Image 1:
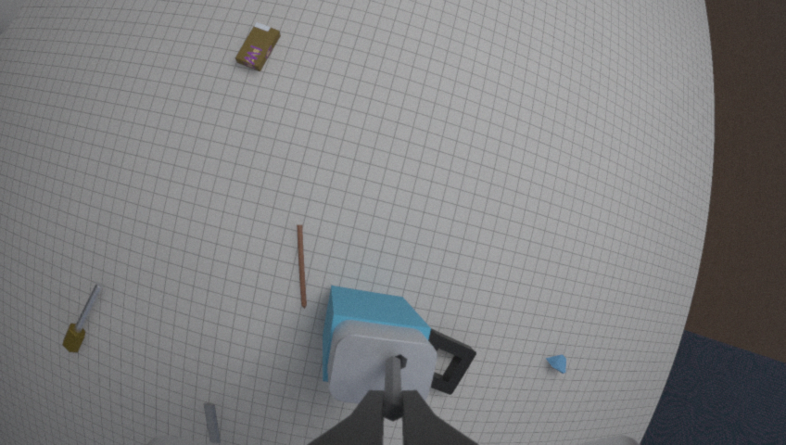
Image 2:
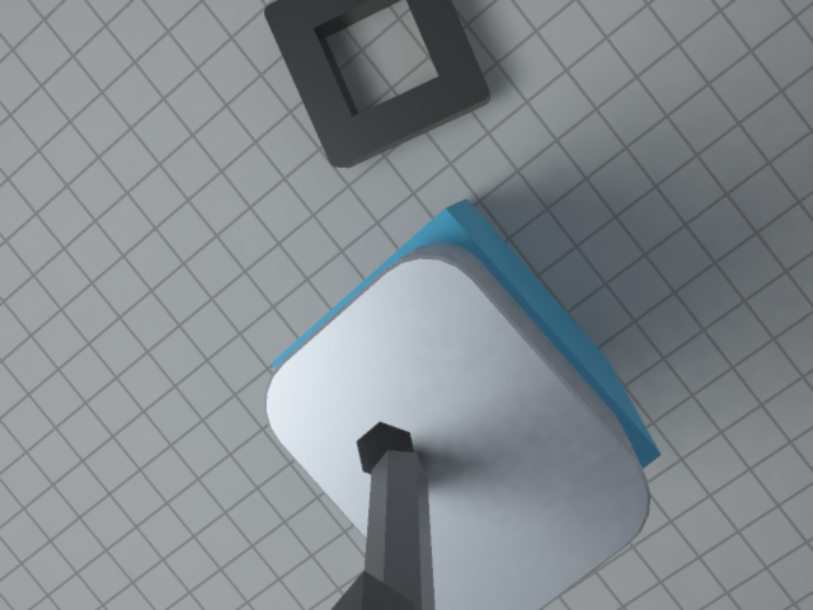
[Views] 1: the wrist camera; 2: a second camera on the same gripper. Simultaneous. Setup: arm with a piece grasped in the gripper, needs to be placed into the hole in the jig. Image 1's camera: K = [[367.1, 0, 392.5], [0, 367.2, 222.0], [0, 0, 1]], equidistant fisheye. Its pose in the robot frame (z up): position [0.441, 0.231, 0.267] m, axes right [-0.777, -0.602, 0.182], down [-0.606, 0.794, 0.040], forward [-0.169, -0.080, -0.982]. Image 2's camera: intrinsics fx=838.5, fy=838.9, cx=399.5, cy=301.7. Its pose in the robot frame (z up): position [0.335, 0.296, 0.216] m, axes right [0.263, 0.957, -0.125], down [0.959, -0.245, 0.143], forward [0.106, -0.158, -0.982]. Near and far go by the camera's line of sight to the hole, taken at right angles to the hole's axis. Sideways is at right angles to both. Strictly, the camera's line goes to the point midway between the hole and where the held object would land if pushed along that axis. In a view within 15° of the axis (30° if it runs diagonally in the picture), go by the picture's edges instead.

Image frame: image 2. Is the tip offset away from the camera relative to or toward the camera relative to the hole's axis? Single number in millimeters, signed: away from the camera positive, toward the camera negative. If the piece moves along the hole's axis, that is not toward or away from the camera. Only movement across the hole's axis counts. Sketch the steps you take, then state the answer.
Image 2: tip at (399, 473), hole at (386, 452)
Image 1: tip at (393, 363), hole at (398, 362)
Let g be the gap along the axis, d the offset away from image 2's camera, and s the offset to the right in image 2
s ≈ 2.9 mm
In image 2 it looks 2.0 mm out along the axis: 0.34 g + 0.94 d - 0.03 s = 2.0
In image 1 it looks -1.0 mm out along the axis: 0.45 g - 0.89 d - 0.13 s = -1.0
Solving: g = 1.8 mm, d = 1.6 mm
=> 1.6

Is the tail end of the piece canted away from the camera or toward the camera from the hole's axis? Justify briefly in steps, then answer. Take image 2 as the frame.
Tip at (399, 473)
20 mm back along its center line: (398, 553)
If it were straight, that would be at (378, 531)
The difference has a component of 13.8 px away from the camera
At about 7.84 px/mm, that's 13.8 / 7.84 = 1.8 mm
Its tail end leans asin(1.8 / 20) = 5° that way, so its tip points toward the camera
=> Away

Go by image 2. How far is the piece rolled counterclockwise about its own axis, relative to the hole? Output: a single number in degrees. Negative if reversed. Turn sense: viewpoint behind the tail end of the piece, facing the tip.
11
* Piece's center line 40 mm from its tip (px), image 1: (393, 400)
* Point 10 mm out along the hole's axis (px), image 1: (402, 370)
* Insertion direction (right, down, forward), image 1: [-0.18, -0.04, 0.98]
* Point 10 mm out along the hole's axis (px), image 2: (375, 476)
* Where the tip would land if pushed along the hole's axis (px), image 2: (401, 469)
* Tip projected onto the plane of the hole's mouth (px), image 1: (392, 361)
